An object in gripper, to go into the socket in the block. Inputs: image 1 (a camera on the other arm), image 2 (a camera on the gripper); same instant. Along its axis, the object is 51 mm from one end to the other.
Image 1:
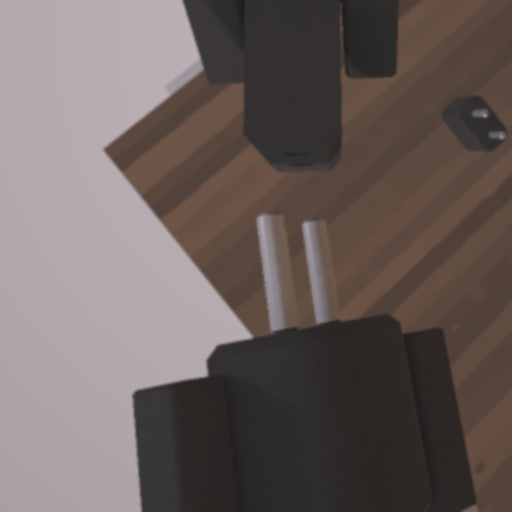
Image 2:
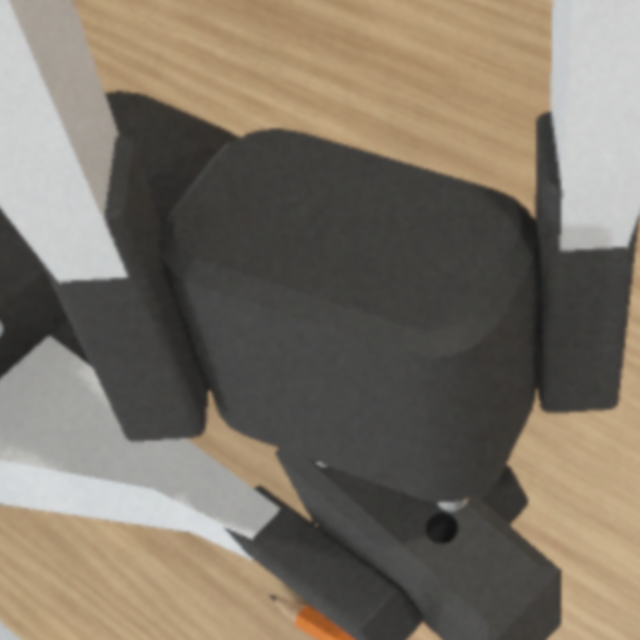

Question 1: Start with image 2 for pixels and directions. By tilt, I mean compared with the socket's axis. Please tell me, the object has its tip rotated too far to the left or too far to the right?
Too far to the left.

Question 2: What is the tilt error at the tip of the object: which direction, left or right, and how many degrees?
Left, 5°

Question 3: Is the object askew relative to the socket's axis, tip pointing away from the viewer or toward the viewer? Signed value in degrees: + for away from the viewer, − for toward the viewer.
-9

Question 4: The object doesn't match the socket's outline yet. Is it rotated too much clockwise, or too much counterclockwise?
It's rotated too much counterclockwise.

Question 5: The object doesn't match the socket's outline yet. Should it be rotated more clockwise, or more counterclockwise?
It should be rotated more clockwise.

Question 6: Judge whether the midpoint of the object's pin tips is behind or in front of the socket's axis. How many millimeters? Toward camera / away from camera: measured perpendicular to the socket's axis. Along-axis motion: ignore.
2.2 mm in front

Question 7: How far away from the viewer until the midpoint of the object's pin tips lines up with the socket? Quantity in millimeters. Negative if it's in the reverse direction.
2.2

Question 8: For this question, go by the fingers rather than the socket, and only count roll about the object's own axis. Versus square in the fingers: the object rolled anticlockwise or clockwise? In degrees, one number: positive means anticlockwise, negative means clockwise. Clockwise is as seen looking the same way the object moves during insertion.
-27

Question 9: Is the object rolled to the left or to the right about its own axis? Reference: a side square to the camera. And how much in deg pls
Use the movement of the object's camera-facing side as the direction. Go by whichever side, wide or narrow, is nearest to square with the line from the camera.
33° left

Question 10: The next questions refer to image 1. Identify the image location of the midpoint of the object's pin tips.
(292, 217)

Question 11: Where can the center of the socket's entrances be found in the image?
(299, 160)

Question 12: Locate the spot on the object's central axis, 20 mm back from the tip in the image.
(310, 335)

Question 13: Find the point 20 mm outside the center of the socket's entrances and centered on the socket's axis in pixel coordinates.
(299, 277)

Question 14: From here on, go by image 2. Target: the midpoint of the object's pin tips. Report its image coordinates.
(389, 476)

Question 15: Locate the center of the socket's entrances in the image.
(395, 487)

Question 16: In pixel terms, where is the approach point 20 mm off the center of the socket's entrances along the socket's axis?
(376, 433)

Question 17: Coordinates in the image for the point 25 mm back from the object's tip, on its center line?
(371, 370)

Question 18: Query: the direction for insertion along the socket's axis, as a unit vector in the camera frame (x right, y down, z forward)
[0.03, 0.41, 0.91]

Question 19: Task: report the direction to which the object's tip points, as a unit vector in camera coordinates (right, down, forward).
[0.00, 0.56, 0.83]

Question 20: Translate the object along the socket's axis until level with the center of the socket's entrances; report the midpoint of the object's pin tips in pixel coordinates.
(398, 501)

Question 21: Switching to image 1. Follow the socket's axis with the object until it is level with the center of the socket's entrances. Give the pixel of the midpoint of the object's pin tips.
(292, 161)

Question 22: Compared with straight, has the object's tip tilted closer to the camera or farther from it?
Farther from the camera.

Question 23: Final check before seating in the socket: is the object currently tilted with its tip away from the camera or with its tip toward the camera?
It is tilted with its tip 6° away from the camera.
